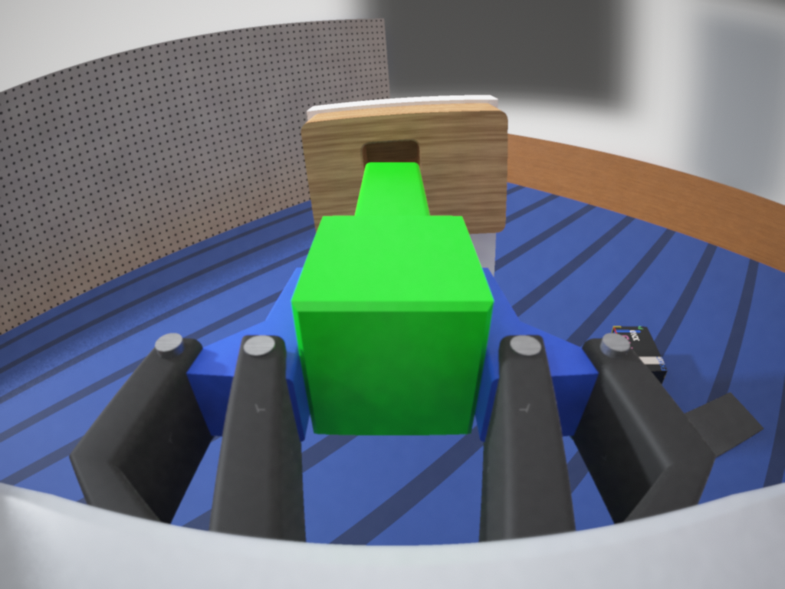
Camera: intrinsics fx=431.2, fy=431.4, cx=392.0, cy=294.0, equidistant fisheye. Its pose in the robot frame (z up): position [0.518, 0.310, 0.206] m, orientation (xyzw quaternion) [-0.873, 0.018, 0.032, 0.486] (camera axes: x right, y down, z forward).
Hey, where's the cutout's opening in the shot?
[391, 158]

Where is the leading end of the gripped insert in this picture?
[392, 176]

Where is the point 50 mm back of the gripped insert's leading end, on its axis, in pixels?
[392, 227]

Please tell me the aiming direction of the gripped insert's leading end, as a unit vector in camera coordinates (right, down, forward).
[0.00, -0.53, 0.85]

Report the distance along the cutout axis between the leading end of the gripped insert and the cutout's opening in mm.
Unclear from nearly end-on: roughly 0 to 15 mm. A look from the side would help.

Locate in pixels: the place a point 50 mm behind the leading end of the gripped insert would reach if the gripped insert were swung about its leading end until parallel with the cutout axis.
[392, 227]

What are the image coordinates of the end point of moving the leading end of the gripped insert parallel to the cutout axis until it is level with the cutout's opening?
[392, 168]

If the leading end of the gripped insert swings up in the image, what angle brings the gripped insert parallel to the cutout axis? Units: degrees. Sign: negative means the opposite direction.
0

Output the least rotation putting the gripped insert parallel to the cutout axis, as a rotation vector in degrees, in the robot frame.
[0, 0, 0]

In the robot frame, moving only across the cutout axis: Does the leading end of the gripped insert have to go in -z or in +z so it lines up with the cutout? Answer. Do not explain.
+z

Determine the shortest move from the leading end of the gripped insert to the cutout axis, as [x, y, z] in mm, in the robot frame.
[-0.2, 0.0, 4.1]

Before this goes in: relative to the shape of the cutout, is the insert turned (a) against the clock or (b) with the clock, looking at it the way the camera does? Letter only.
b

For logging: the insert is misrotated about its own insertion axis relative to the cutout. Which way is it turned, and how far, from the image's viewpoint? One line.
clockwise 4 degrees

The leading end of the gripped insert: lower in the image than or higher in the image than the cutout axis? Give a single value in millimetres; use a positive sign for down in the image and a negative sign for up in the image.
4.1

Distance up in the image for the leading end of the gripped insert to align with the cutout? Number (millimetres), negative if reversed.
4.1
